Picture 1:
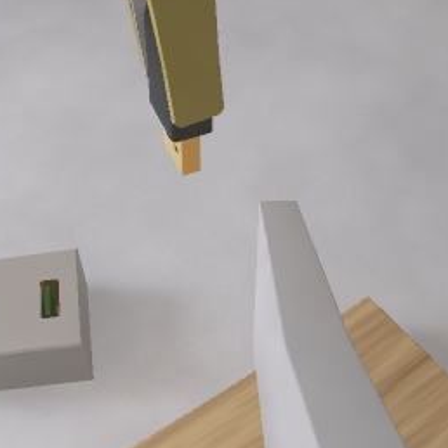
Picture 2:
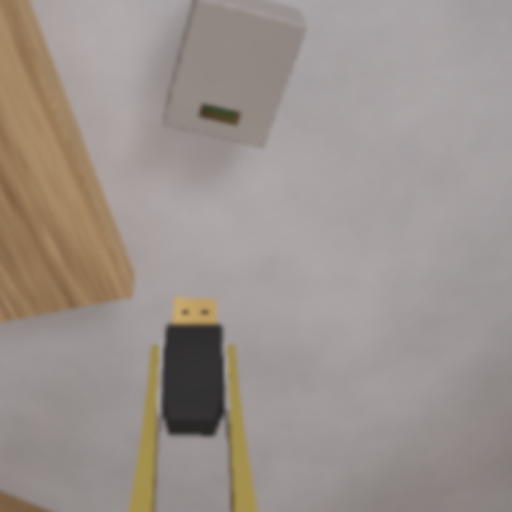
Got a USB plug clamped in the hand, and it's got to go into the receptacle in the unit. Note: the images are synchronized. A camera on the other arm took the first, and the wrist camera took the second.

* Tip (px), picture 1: (182, 156)
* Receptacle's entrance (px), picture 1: (49, 298)
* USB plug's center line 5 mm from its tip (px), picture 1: (181, 140)
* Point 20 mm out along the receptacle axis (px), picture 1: (34, 250)
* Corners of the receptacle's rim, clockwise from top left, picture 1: (40, 281), (58, 278), (60, 316), (41, 318)
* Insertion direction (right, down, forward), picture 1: [0.10, 0.68, 0.72]
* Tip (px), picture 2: (195, 303)
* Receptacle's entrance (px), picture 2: (219, 114)
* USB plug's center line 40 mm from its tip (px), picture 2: (192, 419)
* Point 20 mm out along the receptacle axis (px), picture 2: (221, 145)
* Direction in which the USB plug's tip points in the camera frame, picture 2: [0.02, -0.77, 0.63]
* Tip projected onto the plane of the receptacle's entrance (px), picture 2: (196, 216)
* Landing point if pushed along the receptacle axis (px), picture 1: (194, 271)

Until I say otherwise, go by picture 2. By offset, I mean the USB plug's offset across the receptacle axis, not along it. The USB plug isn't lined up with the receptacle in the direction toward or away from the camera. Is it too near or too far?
Too far

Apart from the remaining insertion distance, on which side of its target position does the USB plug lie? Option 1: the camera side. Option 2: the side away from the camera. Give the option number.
2

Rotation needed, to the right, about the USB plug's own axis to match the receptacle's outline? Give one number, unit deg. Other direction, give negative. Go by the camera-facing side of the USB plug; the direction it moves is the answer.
13.9

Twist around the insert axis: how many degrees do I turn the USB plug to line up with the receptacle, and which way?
13.9°, clockwise

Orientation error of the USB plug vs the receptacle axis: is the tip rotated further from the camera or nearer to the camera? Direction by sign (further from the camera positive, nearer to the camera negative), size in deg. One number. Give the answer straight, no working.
-2.6

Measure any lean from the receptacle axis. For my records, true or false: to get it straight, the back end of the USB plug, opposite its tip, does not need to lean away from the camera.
True

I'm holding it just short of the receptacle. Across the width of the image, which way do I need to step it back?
To the right.

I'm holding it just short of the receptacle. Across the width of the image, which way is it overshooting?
To the left.
